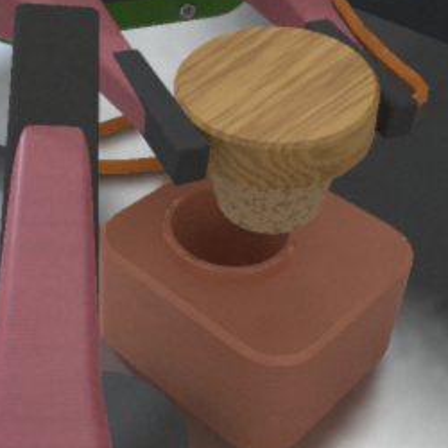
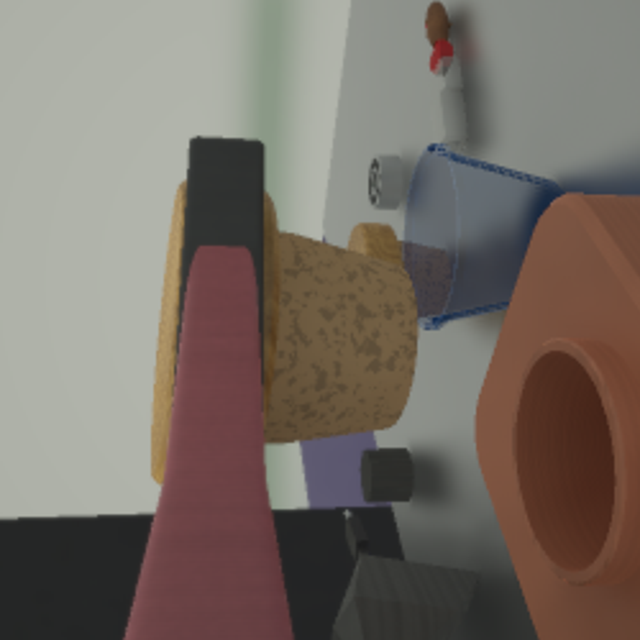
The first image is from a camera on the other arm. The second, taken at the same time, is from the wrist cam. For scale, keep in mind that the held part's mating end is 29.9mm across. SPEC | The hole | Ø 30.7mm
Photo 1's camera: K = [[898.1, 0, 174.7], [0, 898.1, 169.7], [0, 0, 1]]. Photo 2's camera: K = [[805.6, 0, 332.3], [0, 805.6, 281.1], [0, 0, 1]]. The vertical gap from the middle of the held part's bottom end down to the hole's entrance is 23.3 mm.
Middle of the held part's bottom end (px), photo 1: [269, 195]
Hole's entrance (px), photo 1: [230, 225]
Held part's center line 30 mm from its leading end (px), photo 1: [275, 89]
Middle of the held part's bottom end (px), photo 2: [388, 345]
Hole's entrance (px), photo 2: [558, 458]
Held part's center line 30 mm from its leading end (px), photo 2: [183, 330]
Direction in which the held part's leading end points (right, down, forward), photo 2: [0.96, 0.09, 0.25]
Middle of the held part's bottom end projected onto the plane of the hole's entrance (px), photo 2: [537, 346]
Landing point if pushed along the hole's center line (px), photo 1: [259, 269]
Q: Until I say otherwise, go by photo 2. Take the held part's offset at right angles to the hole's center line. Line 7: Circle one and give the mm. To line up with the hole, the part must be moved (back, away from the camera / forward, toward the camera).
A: Forward, toward the camera, 5.5 mm
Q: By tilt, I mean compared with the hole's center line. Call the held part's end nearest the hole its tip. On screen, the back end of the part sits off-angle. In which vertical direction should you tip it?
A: Down
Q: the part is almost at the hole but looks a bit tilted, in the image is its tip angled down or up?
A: its tip is angled down.
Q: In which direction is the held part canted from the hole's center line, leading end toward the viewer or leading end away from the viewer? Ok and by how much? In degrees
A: Away, 5 deg
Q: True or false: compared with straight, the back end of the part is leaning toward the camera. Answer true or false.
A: true
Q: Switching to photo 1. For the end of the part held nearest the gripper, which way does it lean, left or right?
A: left
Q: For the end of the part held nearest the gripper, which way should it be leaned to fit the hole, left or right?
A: right
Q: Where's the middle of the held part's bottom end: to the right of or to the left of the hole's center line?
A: Right
